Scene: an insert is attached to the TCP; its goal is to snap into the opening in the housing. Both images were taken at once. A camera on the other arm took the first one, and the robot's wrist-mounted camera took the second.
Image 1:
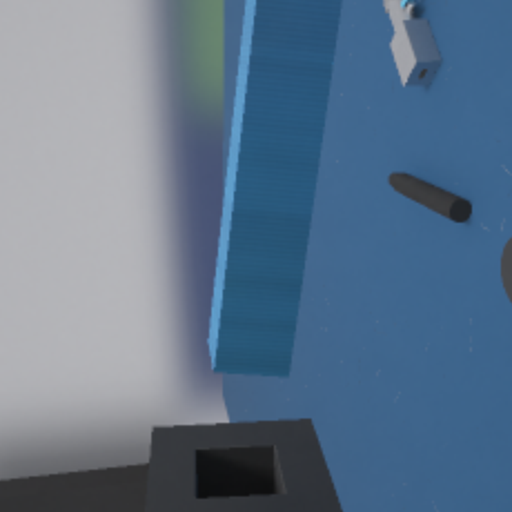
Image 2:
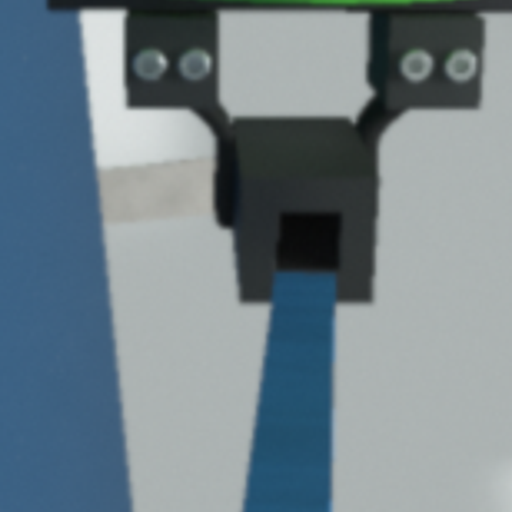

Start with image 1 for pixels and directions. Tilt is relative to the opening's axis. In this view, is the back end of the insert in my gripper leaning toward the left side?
No
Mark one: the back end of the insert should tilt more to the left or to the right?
left
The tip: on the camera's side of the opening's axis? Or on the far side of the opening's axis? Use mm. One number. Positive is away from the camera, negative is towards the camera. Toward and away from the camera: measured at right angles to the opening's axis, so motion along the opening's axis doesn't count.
+4
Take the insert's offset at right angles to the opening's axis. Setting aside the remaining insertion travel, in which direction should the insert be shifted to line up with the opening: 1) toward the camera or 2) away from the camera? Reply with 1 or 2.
1
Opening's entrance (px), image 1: [237, 469]
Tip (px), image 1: [246, 358]
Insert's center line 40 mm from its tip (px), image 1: [285, 45]
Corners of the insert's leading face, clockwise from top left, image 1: [208, 341], [276, 346], [289, 377], [213, 372]
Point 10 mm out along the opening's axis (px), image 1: [235, 400]
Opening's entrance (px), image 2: [308, 242]
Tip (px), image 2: [305, 300]
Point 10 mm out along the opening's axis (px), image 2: [315, 268]
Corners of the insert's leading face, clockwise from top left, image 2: [275, 272], [335, 274], [335, 328], [275, 326]
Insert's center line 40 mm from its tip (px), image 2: [293, 459]
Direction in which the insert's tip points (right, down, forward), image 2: [0.13, -0.27, 0.95]
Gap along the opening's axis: 14 mm
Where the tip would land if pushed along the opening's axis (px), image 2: [296, 261]
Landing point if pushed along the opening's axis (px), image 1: [249, 452]
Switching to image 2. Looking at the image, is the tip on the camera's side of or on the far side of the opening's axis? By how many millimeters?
Far side, 3 mm
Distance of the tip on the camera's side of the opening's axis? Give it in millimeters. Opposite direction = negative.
-3
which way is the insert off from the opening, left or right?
left
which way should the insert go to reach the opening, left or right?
right
